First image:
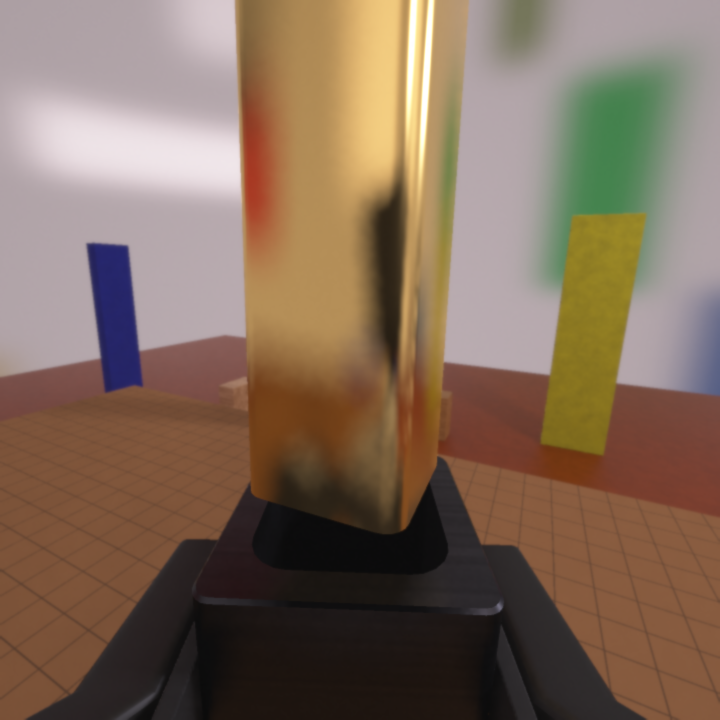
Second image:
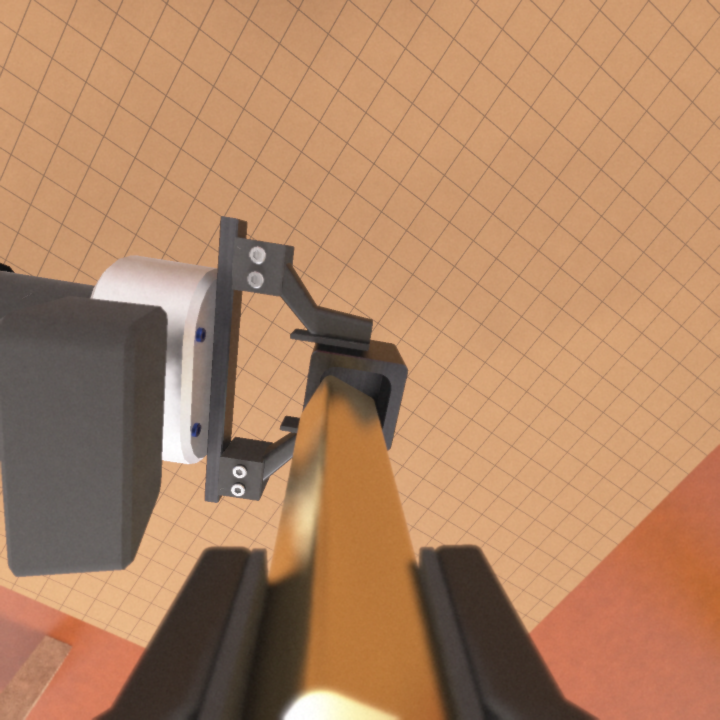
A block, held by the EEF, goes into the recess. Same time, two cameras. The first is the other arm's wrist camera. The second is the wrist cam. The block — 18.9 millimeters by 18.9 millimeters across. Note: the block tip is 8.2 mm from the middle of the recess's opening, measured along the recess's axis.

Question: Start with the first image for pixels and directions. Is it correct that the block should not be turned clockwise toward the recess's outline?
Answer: Yes

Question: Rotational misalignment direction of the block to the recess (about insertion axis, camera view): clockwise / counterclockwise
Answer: clockwise

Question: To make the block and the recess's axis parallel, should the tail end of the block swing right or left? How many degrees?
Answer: 0 degrees

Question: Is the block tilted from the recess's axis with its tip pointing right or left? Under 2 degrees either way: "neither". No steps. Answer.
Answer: neither

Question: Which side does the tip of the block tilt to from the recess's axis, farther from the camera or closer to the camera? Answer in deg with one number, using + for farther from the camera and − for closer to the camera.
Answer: -2

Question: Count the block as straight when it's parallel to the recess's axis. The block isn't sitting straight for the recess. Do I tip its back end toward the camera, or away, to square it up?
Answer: Toward

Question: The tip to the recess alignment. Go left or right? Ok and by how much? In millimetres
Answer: Right, 0.3 mm

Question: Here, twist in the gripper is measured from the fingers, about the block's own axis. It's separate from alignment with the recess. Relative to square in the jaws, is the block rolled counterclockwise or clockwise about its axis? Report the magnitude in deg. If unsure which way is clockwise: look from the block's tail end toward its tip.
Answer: Clockwise, 31 degrees

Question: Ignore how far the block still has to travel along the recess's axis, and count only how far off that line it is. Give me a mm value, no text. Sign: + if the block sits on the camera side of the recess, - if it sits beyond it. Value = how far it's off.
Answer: 5.1

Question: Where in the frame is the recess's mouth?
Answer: (352, 505)

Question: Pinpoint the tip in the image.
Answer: (350, 473)

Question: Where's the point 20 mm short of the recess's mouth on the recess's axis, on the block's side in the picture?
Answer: (355, 373)

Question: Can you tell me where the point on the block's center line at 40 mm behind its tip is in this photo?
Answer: (358, 128)

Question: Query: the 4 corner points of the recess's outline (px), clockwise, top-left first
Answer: (285, 460), (424, 465), (457, 576), (239, 568)

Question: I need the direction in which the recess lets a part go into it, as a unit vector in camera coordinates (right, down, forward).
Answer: [-0.03, 0.97, 0.23]

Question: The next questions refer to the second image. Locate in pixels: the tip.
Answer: (337, 410)

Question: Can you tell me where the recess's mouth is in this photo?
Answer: (352, 403)

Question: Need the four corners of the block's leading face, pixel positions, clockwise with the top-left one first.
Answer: (327, 372), (377, 401), (347, 446), (297, 419)

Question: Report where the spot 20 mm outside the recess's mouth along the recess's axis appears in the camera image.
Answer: (353, 429)

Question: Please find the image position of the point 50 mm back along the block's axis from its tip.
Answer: (339, 512)

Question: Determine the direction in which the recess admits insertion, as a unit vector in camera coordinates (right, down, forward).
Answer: [-0.03, -0.27, 0.96]

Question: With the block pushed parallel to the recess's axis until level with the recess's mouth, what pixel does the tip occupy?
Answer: (338, 400)

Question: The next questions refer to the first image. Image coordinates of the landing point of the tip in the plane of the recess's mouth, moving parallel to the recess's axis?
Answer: (349, 529)

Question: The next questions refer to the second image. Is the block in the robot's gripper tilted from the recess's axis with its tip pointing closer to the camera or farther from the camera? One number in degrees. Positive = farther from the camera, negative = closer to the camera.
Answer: 0

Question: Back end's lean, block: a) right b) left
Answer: a

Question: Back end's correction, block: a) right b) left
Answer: b
